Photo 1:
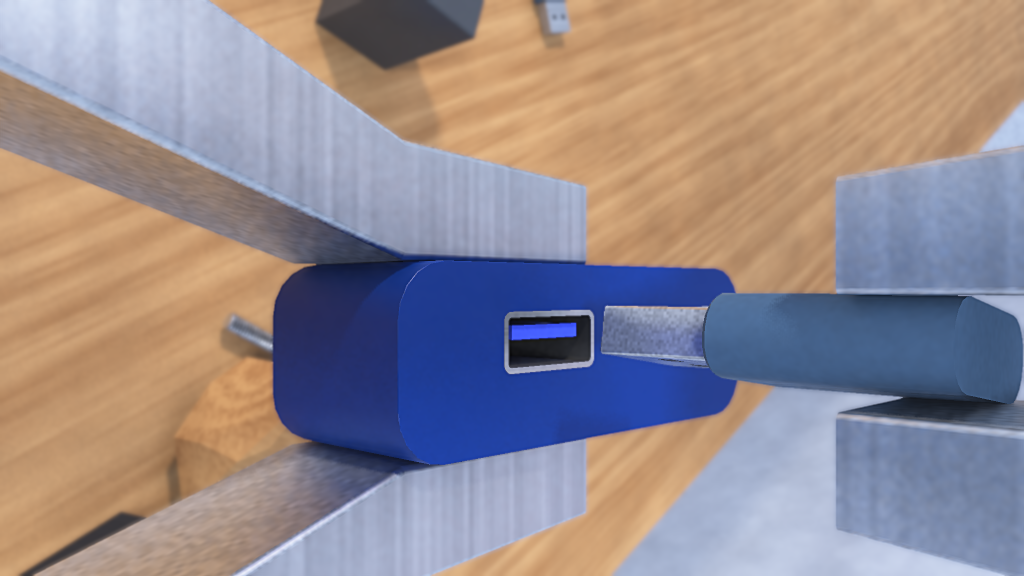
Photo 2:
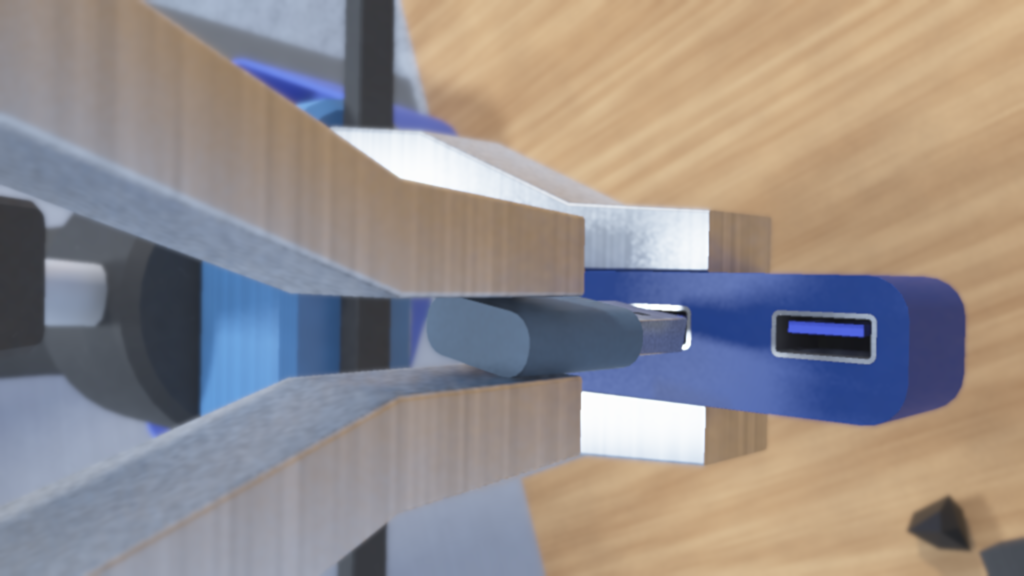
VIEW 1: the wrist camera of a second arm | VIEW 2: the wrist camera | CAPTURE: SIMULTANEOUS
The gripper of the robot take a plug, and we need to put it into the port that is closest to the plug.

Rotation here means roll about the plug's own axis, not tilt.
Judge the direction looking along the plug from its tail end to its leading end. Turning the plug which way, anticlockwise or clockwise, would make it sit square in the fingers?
Anticlockwise
